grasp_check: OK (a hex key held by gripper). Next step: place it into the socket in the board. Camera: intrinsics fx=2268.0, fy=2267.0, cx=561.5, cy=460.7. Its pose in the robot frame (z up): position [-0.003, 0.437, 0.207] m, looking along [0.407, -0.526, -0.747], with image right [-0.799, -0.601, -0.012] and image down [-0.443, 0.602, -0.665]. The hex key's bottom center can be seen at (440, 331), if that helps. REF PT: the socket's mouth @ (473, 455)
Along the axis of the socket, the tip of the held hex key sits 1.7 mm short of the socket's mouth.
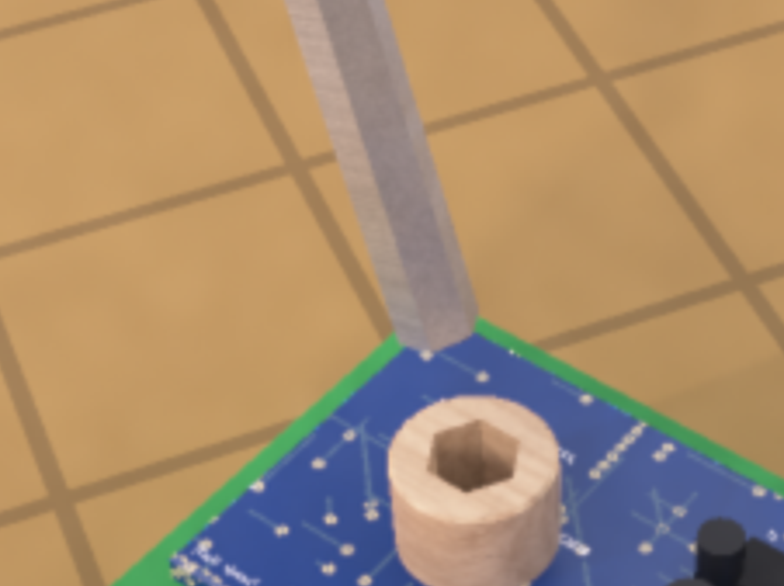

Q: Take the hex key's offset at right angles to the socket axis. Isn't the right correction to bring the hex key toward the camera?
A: Yes
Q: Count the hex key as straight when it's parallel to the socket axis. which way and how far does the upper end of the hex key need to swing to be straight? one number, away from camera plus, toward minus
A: -13°
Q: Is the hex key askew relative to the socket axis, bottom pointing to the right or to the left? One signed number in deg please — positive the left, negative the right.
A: -12
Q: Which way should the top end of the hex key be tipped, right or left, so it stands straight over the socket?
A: It should be tipped right.
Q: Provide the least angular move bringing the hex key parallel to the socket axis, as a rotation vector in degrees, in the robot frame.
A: [-2, -17, 0]
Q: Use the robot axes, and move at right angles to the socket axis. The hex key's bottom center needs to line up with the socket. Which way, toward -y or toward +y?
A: +y
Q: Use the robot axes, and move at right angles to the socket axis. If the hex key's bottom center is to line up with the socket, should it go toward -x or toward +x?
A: -x
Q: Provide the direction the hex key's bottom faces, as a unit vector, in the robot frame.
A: [-0.29, 0.03, -0.96]
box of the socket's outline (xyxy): [427, 420, 519, 491]
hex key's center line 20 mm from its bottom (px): (383, 151)
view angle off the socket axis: 42°
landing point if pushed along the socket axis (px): (441, 344)
